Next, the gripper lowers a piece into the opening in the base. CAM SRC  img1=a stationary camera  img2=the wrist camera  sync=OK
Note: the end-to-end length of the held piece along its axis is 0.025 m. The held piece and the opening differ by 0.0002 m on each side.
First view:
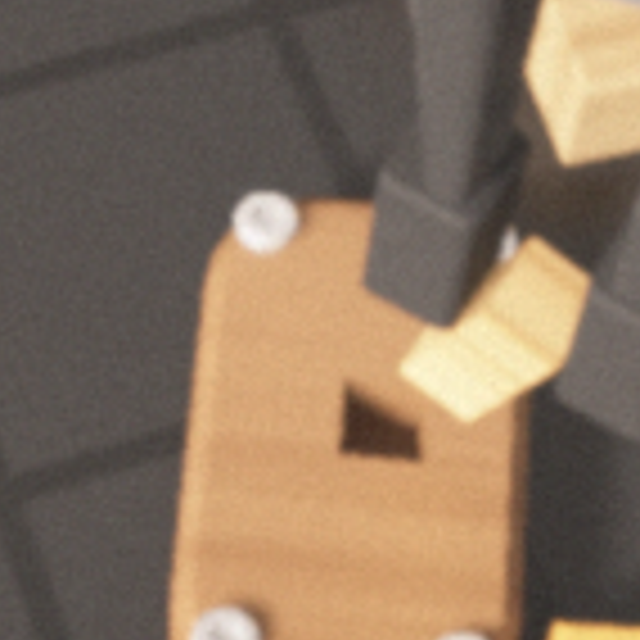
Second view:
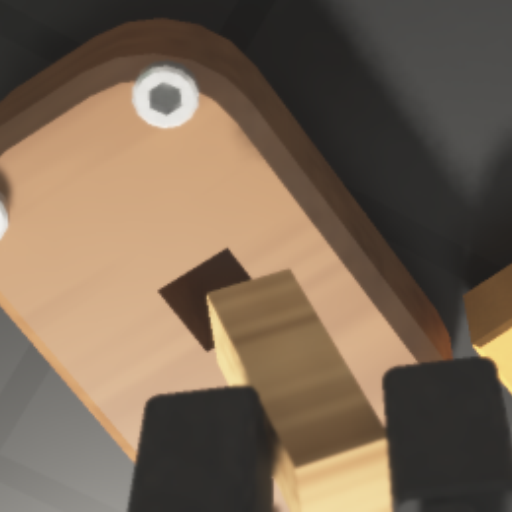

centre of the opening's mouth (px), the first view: (383, 420)
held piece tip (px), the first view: (455, 362)
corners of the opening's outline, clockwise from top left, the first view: (343, 378), (428, 387), (424, 463), (337, 454)
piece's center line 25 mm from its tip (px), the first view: (545, 302)
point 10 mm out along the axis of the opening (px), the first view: (393, 371)
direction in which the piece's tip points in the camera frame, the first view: [-0.23, 0.20, 0.95]
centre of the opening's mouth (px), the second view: (216, 300)
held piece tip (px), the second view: (253, 315)
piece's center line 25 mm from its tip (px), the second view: (346, 488)
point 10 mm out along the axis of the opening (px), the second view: (211, 352)
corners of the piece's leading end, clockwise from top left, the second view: (206, 293), (289, 268), (299, 337), (217, 362)
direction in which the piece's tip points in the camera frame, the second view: [-0.36, -0.42, 0.83]
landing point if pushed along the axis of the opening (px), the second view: (256, 261)
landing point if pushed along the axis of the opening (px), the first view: (442, 414)
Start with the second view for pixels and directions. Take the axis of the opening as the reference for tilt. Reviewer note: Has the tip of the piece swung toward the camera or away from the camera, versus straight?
The tip has swung 4° toward the camera.
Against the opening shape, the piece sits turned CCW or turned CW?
CW
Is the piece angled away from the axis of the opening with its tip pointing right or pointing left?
left
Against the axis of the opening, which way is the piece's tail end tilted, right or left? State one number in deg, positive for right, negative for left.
20
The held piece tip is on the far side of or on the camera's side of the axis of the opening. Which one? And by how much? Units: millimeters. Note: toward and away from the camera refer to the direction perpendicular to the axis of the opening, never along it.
camera's side, 4.7 mm
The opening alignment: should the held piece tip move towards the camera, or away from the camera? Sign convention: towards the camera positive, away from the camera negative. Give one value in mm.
-4.7
